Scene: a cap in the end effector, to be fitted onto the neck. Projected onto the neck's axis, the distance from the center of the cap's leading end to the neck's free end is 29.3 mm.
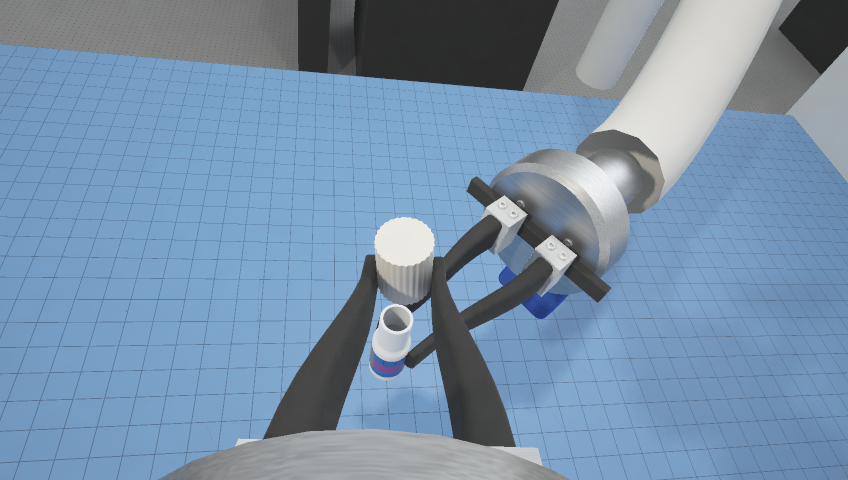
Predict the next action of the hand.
Swing the cap's back end 6 degrees right, pivoting on its leading end. Then push it straight on.
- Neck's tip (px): [396, 318]
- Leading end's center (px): [404, 281]
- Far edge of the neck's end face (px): [400, 304]
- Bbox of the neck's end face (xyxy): [380, 303, 413, 334]
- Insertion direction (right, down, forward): [-0.14, 0.58, 0.81]
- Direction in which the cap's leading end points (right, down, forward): [-0.03, 0.58, 0.81]
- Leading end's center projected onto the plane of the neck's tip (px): [395, 319]
